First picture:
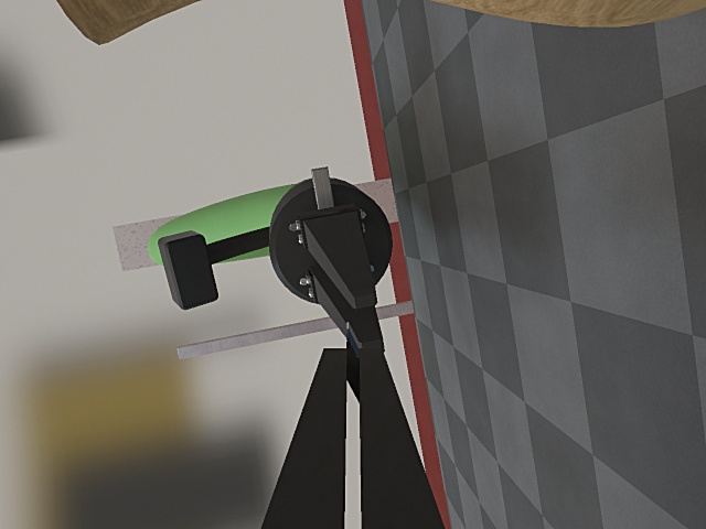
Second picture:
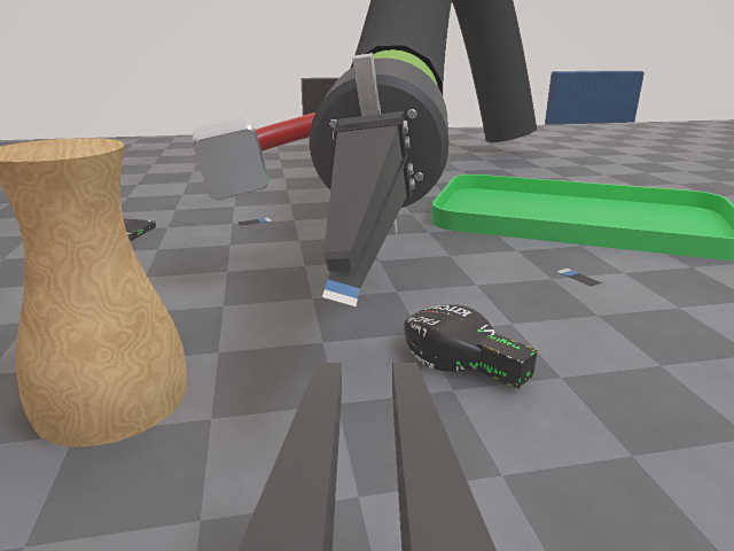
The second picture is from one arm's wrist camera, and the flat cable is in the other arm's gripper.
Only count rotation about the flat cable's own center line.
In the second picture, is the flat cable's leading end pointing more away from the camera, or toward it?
toward
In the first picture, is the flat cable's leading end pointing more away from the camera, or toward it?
away
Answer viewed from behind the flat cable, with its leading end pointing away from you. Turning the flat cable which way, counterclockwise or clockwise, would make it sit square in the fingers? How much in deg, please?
clockwise, 24 deg
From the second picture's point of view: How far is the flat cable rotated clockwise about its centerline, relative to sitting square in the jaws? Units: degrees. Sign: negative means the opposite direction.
24
